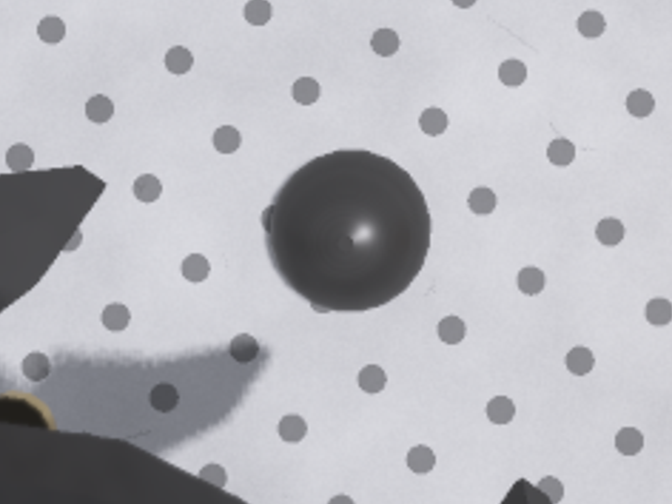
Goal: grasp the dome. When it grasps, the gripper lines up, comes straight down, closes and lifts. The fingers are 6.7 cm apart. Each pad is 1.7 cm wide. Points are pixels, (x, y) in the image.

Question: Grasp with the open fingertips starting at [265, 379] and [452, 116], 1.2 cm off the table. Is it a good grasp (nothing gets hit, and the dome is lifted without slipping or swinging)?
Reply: No
